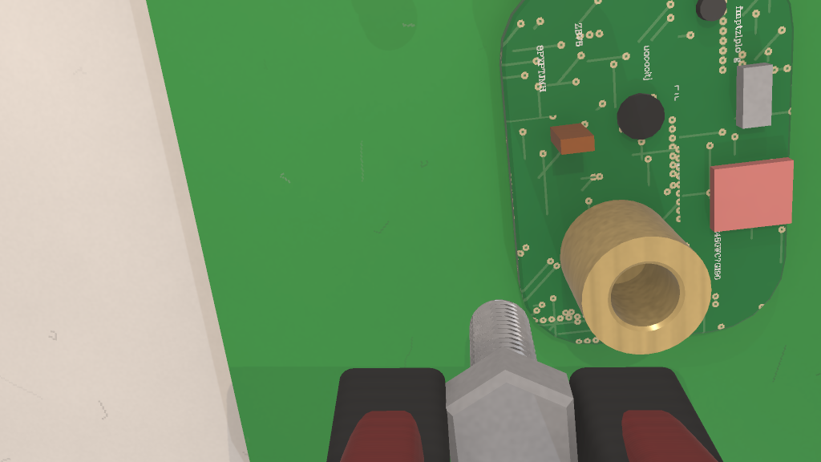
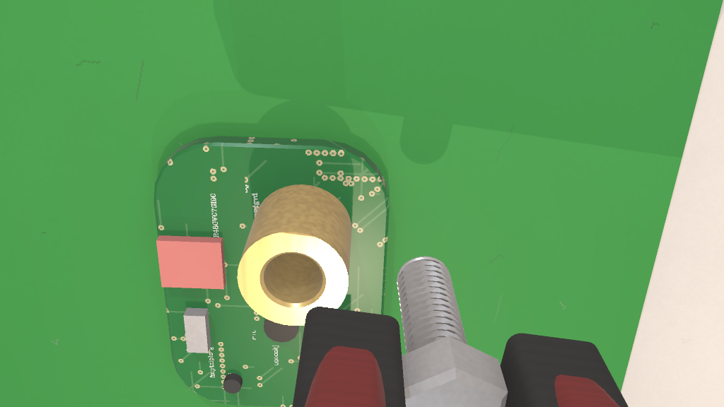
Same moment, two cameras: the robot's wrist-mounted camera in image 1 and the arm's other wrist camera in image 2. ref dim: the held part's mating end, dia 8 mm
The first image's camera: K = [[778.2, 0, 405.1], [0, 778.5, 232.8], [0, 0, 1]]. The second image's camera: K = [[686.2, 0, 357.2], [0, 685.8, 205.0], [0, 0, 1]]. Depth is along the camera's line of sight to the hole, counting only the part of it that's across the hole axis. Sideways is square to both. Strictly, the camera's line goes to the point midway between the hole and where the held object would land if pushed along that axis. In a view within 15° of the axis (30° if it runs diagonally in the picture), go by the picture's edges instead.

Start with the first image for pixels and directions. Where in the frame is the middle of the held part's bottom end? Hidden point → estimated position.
(499, 326)
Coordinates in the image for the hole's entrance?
(646, 297)
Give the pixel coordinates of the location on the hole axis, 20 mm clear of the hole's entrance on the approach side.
(699, 373)
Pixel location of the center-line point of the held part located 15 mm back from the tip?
(505, 379)
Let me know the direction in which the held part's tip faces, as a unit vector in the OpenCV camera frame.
[0.07, -0.29, 0.96]
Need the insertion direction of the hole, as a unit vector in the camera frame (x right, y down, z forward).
[0.01, -0.33, 0.94]
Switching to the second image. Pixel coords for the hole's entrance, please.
(292, 280)
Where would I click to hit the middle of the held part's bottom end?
(423, 277)
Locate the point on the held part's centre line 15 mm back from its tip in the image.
(435, 345)
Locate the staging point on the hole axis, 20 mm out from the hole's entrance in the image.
(275, 369)
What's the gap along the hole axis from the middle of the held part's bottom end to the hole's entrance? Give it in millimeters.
0.4 mm
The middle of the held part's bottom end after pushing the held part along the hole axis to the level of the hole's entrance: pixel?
(422, 275)
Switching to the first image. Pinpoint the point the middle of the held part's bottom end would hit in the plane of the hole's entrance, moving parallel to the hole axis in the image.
(498, 324)
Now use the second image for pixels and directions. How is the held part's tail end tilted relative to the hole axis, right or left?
Right
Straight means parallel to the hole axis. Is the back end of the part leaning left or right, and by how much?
Right, 3°
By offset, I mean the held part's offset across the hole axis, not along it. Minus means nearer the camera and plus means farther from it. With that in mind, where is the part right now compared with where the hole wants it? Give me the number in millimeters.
-1.8 mm
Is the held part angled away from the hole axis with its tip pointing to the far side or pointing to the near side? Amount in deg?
3° to the near side
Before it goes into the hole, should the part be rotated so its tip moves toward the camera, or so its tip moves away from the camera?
It should be rotated so its tip moves away from the camera.
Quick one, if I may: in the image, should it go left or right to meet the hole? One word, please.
left
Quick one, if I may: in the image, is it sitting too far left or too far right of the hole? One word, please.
right
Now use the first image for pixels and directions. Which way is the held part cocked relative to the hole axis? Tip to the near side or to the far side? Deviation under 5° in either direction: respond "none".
none
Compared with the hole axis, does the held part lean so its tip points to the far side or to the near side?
Far side
